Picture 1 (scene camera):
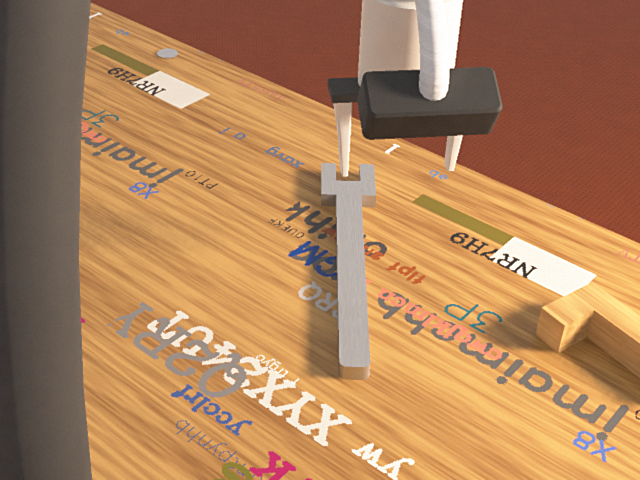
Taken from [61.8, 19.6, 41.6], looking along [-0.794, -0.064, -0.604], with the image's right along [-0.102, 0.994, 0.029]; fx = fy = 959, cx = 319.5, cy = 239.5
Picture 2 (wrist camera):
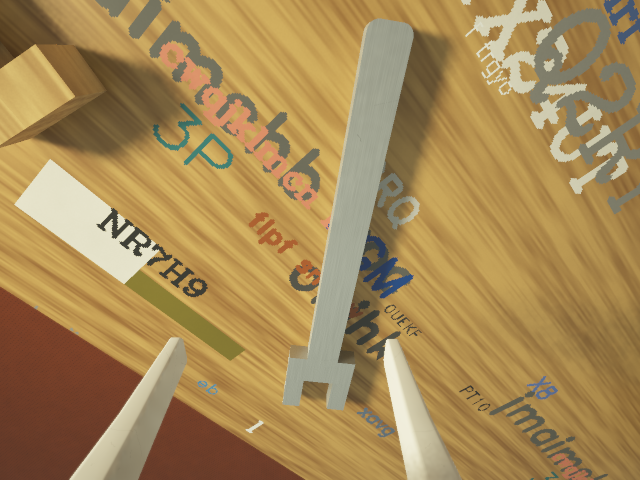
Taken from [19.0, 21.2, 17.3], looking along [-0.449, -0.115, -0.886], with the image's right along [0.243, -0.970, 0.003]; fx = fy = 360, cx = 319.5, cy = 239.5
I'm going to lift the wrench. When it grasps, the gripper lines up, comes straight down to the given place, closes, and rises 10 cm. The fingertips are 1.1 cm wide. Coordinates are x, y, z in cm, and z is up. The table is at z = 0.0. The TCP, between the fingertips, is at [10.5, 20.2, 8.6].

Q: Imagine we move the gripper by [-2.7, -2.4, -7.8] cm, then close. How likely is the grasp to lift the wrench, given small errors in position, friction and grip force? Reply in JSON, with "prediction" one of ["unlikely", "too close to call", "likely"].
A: {"prediction": "likely"}

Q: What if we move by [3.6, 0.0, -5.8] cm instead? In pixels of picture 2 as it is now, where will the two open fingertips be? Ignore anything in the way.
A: [236, 185] and [390, 187]

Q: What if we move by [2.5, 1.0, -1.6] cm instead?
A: [176, 252] and [372, 253]
